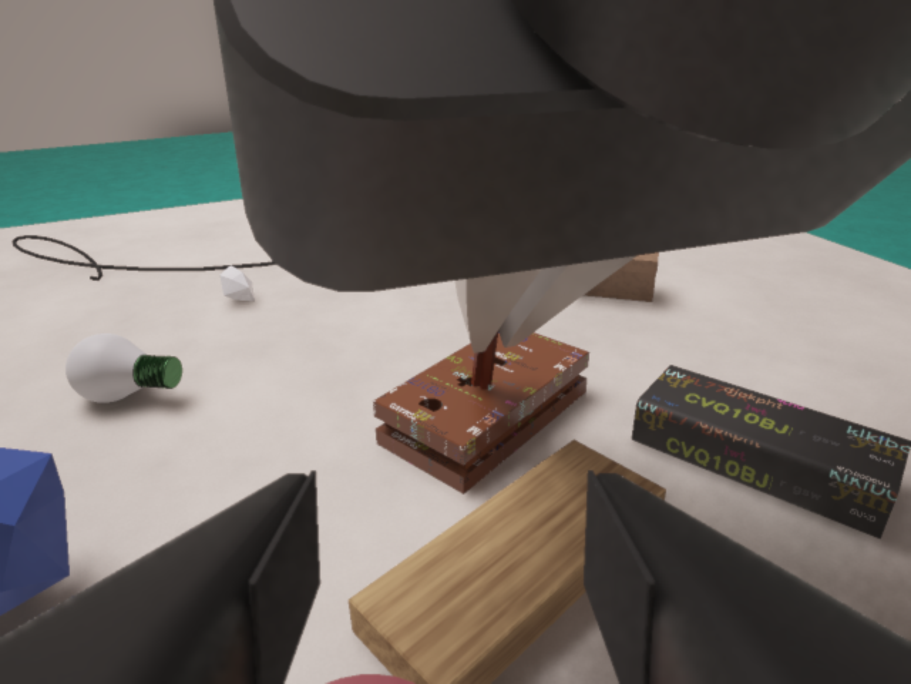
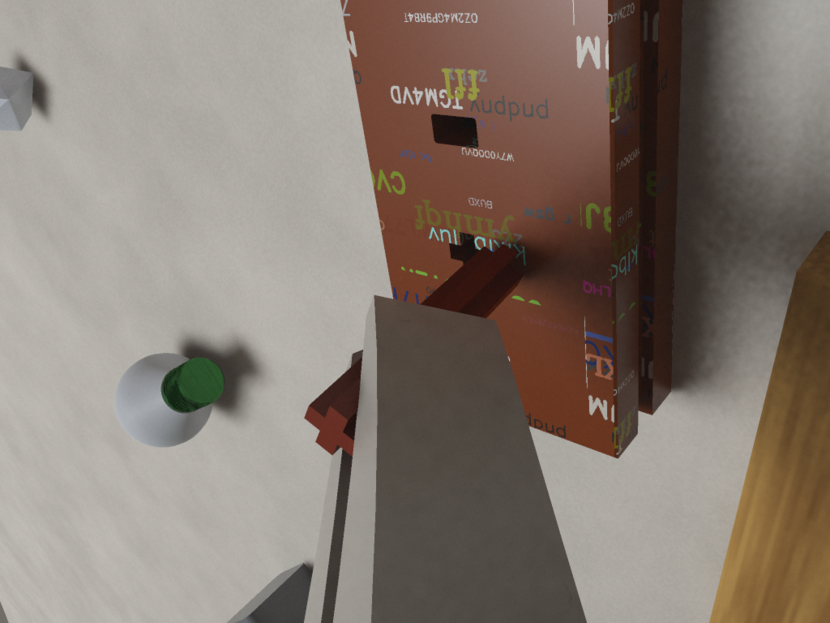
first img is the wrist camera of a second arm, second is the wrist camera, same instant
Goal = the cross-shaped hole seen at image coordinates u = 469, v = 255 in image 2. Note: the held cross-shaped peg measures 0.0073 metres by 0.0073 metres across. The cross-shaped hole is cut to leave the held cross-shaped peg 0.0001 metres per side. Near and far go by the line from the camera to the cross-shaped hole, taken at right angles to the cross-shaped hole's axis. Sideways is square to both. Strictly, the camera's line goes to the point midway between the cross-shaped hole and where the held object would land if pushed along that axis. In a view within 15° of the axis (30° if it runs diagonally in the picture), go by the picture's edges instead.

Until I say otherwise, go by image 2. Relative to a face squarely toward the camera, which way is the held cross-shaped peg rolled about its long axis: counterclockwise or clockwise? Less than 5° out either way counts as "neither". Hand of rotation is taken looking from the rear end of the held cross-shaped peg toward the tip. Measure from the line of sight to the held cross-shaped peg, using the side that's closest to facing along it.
counterclockwise

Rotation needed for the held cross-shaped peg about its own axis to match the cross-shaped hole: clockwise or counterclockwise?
counterclockwise

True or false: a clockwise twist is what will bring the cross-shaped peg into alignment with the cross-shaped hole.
False

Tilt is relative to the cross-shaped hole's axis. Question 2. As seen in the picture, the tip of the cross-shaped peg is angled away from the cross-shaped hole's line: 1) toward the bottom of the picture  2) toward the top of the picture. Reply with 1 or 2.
2

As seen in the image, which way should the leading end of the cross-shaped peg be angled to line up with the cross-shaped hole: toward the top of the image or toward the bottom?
bottom

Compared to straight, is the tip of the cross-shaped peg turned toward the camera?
No

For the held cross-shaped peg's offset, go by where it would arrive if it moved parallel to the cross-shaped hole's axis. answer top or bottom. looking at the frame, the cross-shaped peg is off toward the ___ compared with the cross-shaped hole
bottom

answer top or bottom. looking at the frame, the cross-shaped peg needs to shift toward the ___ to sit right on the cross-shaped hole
top

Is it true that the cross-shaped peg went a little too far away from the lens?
No

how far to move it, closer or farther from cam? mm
farther, 5.8 mm

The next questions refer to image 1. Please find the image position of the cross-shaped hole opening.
(465, 381)

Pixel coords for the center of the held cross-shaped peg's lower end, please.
(481, 383)

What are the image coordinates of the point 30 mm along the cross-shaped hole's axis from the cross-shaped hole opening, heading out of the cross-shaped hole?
(465, 311)

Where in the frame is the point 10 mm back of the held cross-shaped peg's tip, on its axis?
(484, 361)

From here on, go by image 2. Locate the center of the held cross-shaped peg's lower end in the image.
(500, 265)

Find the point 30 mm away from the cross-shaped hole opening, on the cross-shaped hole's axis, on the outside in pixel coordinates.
(337, 351)

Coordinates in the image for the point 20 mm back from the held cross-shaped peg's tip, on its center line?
(431, 333)

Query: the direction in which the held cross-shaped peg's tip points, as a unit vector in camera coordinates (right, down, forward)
[0.53, -0.49, 0.69]

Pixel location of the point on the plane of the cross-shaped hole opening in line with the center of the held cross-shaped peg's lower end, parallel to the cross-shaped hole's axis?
(507, 260)

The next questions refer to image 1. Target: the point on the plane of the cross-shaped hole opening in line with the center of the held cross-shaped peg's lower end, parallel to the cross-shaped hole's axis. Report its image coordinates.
(481, 387)

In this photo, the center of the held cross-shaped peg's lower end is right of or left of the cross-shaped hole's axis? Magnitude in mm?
5.9 mm right

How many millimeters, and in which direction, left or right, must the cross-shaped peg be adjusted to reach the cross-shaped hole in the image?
5.9 mm, left
